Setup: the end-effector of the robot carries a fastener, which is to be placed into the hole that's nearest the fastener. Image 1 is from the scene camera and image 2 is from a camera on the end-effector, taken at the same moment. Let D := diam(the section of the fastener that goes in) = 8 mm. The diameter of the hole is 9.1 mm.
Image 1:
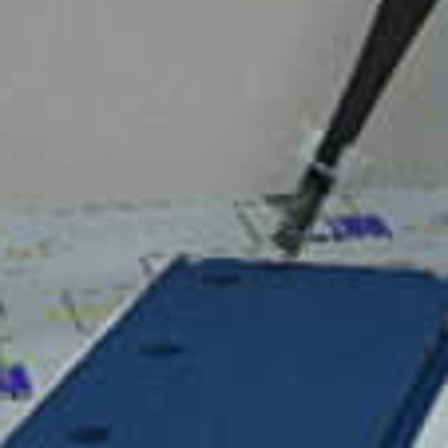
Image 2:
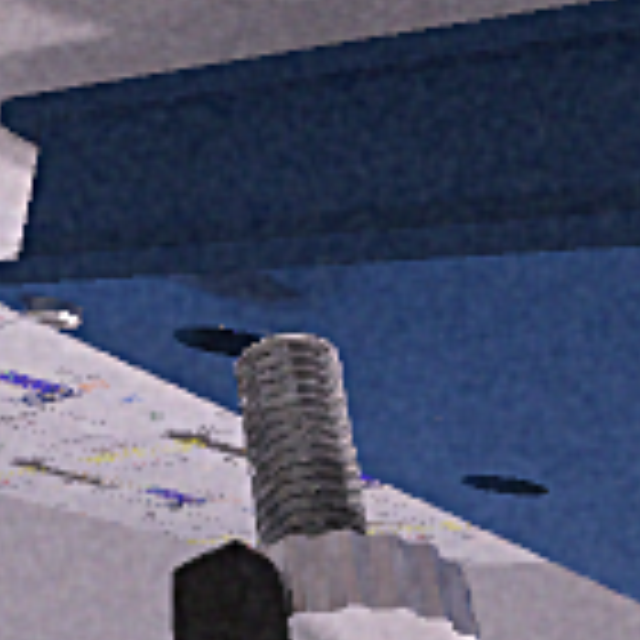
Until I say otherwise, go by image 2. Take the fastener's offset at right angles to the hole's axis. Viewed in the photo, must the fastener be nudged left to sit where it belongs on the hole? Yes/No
Yes
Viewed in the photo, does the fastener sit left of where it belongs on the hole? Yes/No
No
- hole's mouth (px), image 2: (225, 342)
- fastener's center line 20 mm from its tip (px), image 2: (322, 587)
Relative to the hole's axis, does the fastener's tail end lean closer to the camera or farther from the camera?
closer
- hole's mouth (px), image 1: (220, 279)
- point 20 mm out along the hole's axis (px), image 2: (187, 572)
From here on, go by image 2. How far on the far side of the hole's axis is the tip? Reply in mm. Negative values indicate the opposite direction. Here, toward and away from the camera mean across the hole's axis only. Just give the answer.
-14.4
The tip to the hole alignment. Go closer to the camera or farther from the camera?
farther
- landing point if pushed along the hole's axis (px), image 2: (294, 305)
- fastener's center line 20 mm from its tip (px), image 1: (322, 172)
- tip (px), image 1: (282, 252)
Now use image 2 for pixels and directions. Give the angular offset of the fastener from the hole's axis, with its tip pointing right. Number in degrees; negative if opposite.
-13
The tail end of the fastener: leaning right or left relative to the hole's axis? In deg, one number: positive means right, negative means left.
13
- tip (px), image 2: (286, 361)
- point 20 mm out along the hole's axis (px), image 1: (219, 191)
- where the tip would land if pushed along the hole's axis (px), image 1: (282, 271)
